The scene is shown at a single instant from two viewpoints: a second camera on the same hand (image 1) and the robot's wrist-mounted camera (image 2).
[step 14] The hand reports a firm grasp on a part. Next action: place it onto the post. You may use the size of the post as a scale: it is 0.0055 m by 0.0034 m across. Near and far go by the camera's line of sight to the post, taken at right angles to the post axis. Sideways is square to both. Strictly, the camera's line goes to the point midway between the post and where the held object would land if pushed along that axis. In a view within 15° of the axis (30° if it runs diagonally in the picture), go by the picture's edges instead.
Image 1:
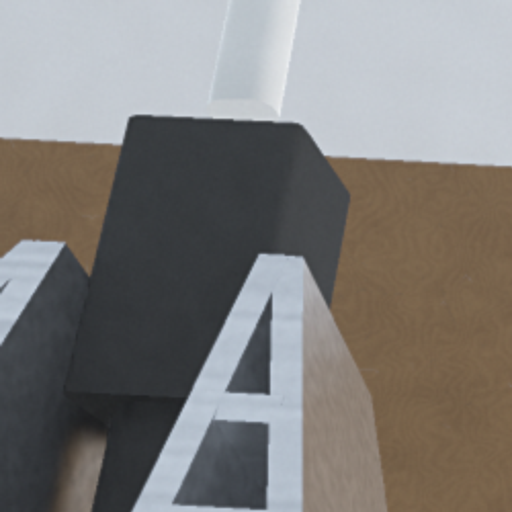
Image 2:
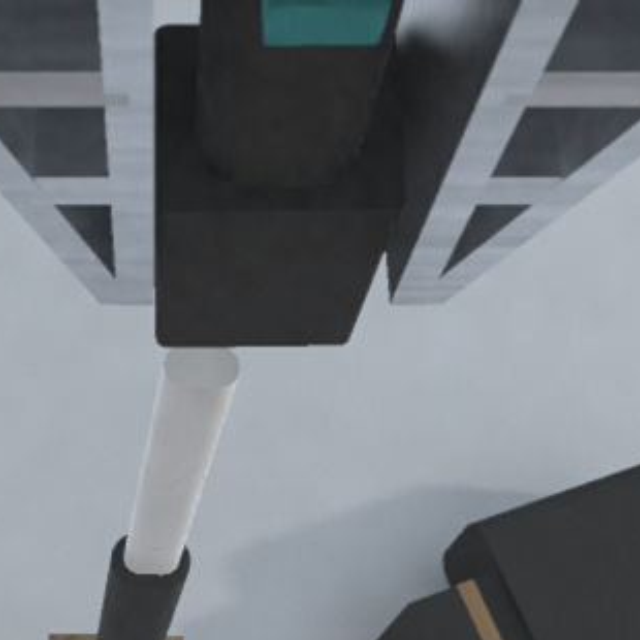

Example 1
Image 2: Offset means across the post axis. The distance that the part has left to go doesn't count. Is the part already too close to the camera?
No
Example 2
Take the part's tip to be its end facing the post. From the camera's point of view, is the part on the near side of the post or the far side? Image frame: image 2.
The far side.
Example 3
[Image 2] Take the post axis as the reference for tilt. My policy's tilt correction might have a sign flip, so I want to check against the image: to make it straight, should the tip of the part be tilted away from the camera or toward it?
The tip should be tilted toward the camera.
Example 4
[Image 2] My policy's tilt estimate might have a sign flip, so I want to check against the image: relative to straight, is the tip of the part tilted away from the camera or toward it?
The tip is tilted away from the camera.
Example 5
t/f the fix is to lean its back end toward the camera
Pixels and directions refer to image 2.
false
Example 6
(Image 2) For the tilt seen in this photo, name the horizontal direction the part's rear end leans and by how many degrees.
Left, 3°
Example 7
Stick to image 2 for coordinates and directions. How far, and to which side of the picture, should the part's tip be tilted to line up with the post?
3° to the left
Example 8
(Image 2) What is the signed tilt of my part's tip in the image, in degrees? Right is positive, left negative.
3°
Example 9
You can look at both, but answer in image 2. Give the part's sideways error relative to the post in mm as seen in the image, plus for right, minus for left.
+1.5 mm
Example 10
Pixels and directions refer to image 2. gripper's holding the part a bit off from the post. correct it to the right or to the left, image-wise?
to the left
